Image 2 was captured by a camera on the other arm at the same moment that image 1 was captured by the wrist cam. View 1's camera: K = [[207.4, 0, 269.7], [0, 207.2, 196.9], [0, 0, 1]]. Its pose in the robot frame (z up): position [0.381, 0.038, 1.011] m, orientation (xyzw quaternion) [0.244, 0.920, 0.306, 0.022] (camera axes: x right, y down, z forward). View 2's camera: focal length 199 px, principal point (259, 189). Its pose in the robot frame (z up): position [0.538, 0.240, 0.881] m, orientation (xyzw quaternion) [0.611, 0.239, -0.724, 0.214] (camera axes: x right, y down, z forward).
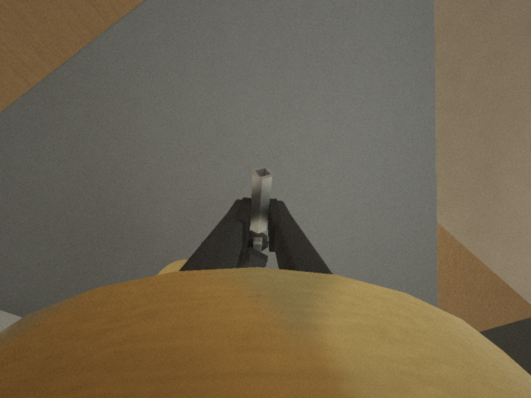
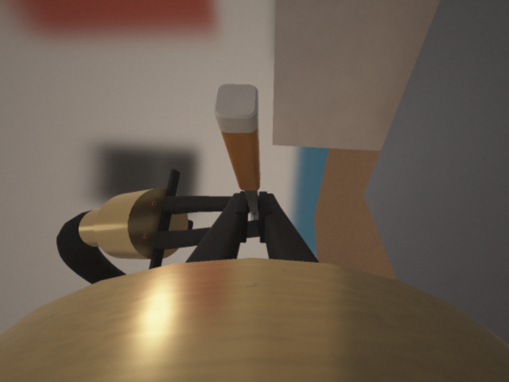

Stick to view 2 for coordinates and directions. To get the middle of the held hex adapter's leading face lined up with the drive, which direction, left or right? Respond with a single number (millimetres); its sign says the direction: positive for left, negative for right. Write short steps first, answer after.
Leading end at (257, 212), drive at (254, 208)
Gap along the axis ≈ 11.4 mm
Pushed straight on, it lands at (257, 208)
Its miss has a component of 2.8 px right
Scale that way ≈ 1.34 px/mm
Offset = 2.8 / 1.34 = 2.1 mm
So: 2.1
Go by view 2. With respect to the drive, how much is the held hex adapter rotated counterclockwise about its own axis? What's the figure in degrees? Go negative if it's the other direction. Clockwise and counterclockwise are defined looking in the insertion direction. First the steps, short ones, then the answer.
Across its leading end, its midline runs from (251, 208) to (263, 215)
Matched to the drive, that would run from (250, 212) to (264, 212)
So it's rolled about 29° counterclockwise
So: 29
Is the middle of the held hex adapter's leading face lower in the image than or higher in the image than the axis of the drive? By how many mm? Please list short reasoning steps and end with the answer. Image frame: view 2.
Leading end at (257, 212), drive at (254, 208)
Gap along the axis ≈ 11.4 mm
Pushed straight on, it lands at (257, 208)
Its miss has a component of 0.3 px toward the bottom of the picture
Scale that way ≈ 1.31 px/mm
Offset = 0.3 / 1.31 = 0.2 mm
So: lower, 0.2 mm
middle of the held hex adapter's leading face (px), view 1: (258, 226)
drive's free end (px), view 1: (257, 239)
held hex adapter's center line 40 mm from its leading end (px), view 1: (261, 181)
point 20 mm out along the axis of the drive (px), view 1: (259, 220)
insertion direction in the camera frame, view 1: [-0.09, 0.77, 0.63]
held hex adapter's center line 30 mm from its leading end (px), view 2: (257, 219)
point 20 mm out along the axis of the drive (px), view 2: (255, 214)
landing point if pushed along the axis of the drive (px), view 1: (257, 237)
